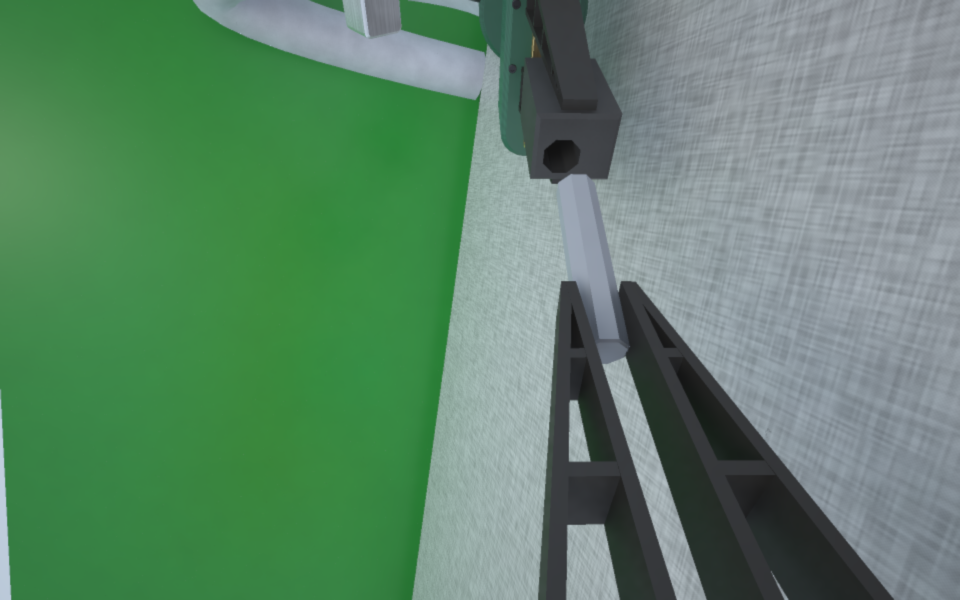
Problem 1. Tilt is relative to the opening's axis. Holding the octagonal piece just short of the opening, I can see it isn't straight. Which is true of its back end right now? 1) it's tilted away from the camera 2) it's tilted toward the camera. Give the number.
1
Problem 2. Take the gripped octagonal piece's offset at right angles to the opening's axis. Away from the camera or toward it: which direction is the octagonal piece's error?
Toward the camera.
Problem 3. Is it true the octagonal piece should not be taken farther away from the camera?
No
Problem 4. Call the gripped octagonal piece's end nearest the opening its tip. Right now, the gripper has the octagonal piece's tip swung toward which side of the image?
Right
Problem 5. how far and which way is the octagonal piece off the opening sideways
1.8 mm right
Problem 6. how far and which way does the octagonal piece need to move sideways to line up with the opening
1.8 mm left
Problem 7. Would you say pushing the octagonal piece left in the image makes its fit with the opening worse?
No
